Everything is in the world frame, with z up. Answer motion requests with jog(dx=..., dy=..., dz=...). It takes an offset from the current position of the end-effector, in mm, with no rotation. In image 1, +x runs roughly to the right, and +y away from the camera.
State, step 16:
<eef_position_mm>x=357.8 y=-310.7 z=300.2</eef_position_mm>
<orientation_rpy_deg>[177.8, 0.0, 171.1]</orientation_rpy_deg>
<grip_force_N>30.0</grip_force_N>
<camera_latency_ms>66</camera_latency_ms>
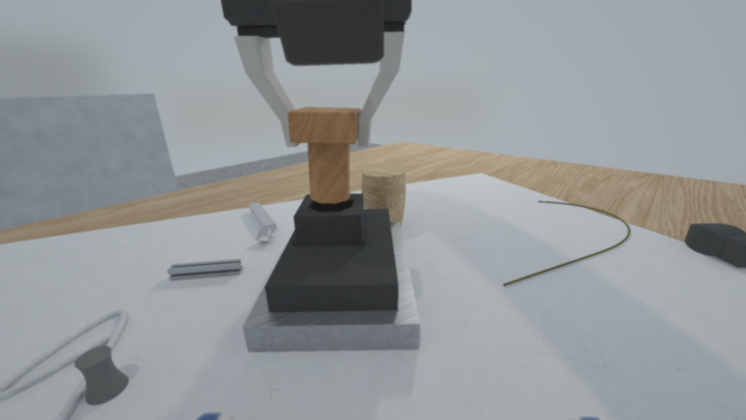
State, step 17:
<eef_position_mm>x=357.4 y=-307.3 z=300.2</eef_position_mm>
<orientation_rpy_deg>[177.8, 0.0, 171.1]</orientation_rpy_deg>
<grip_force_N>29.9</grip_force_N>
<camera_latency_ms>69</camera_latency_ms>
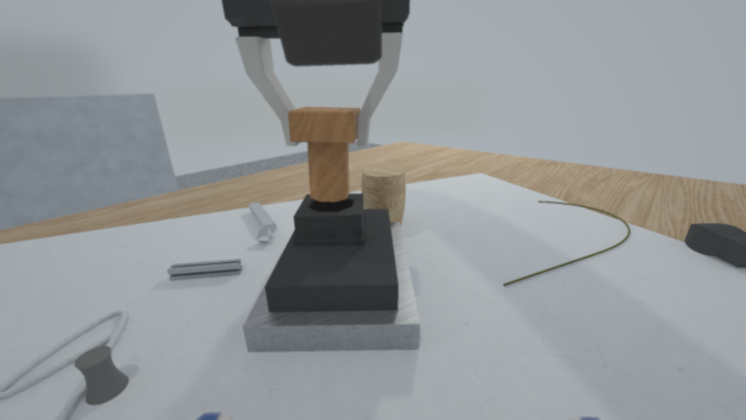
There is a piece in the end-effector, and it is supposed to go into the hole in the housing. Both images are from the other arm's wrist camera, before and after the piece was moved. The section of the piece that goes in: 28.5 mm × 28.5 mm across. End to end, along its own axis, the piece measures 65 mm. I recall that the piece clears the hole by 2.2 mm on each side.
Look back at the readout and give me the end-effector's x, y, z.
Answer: x=357.4 y=-307.3 z=300.2
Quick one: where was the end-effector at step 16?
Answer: x=357.8 y=-310.7 z=300.2
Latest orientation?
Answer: [177.8, 0.0, 171.1]
